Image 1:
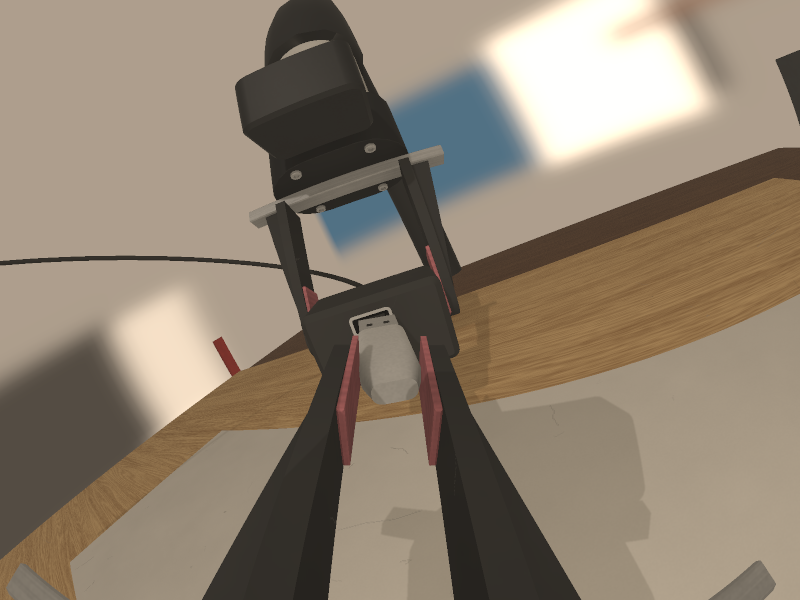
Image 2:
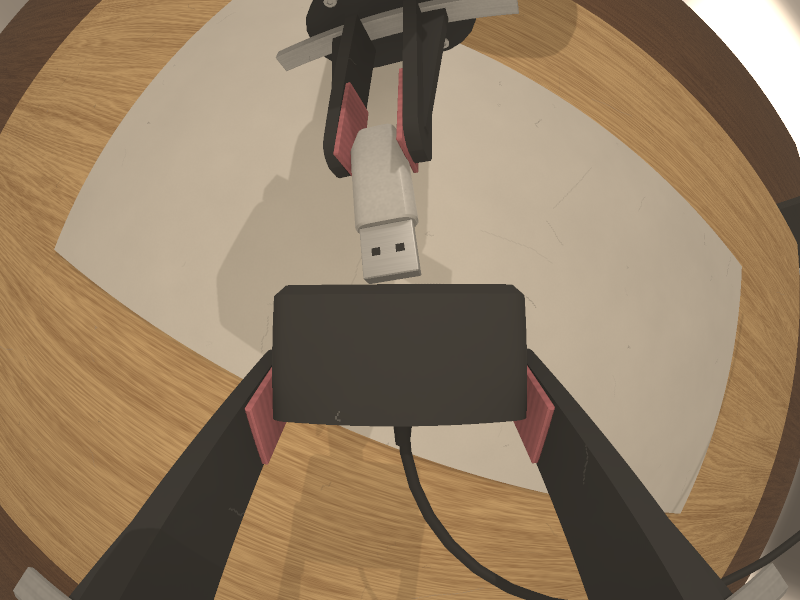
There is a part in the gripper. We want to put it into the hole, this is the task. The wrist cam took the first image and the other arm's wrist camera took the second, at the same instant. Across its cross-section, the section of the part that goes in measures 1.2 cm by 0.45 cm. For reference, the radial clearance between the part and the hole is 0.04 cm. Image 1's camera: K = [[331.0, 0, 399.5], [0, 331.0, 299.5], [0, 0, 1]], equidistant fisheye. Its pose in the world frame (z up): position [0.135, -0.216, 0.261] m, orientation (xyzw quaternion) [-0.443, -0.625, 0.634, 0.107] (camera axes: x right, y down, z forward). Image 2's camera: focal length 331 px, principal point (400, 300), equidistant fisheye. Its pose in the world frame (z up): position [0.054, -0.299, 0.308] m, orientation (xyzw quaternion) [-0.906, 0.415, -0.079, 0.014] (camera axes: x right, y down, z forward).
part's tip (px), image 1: (377, 323)
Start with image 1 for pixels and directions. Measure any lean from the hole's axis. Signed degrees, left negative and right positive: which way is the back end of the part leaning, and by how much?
+8°
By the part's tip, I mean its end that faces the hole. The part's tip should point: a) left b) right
b
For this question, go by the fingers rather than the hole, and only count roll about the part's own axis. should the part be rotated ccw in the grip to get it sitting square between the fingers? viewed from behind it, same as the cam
no
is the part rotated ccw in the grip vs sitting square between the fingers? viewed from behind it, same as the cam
yes
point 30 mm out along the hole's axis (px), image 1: (365, 358)
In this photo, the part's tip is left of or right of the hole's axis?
right
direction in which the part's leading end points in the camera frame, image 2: [0.11, 0.97, -0.24]
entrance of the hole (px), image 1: (372, 322)
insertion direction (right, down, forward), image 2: [0.00, 0.99, -0.15]
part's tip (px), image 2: (392, 277)
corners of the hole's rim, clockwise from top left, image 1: (351, 320), (387, 309), (392, 323), (356, 334)
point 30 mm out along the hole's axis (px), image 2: (401, 166)
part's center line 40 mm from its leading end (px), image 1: (394, 388)
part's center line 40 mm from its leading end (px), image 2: (377, 136)
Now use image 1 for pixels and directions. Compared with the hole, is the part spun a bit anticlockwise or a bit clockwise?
clockwise
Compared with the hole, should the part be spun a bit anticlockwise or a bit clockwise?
anticlockwise
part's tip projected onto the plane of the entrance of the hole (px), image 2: (392, 290)
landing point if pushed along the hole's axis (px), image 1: (377, 321)
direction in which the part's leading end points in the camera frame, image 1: [-0.15, -0.29, 0.94]
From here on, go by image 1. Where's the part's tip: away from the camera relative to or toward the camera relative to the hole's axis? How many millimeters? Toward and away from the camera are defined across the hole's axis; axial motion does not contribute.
toward, 0.7 mm
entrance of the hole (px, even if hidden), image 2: (402, 289)
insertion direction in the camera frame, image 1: [-0.02, -0.24, 0.97]
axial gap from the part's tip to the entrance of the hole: 2.7 mm
